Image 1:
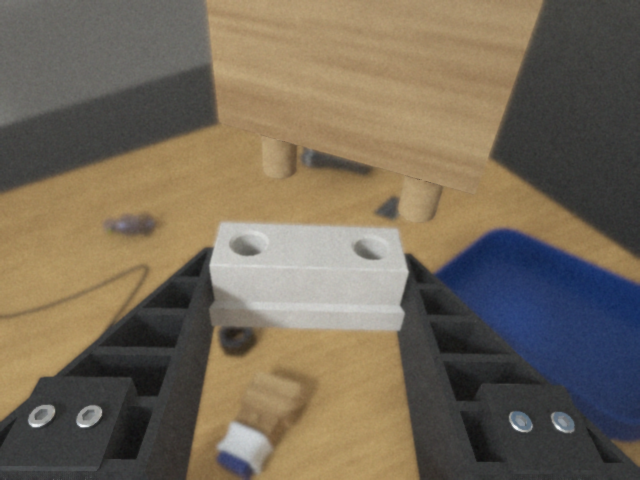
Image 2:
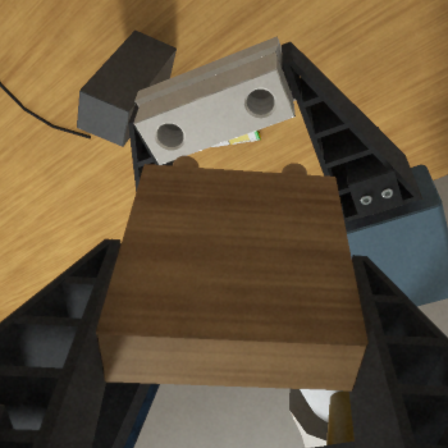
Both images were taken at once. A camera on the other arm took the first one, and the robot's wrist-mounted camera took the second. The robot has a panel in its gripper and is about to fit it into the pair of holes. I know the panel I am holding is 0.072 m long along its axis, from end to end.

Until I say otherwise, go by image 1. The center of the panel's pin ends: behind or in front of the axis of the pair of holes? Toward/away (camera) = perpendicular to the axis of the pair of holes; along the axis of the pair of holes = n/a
In front
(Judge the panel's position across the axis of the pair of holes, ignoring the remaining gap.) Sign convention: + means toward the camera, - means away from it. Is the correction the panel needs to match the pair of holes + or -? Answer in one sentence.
The correction is -.
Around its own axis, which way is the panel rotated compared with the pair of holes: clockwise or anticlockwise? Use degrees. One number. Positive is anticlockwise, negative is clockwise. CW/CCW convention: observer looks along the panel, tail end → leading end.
-26
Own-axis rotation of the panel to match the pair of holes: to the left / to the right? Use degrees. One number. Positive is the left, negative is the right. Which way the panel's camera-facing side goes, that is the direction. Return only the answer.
-26
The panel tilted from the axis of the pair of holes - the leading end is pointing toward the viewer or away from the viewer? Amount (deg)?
0°
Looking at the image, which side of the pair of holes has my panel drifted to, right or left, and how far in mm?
Right, 7.2 mm
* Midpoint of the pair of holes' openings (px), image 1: (310, 244)
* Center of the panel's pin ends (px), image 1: (344, 191)
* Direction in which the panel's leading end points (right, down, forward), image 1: [-0.06, 0.76, 0.64]
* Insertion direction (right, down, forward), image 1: [-0.06, 0.76, 0.64]
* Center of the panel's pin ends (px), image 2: (240, 169)
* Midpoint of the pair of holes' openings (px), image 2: (214, 120)
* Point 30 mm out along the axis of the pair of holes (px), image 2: (208, 170)
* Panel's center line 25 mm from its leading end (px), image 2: (238, 220)
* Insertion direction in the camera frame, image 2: [-0.02, -0.65, 0.76]
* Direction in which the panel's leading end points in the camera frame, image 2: [-0.02, -0.65, 0.76]
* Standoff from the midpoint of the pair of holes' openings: 22.6 mm
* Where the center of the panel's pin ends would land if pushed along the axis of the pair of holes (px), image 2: (242, 132)
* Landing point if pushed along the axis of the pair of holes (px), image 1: (336, 265)
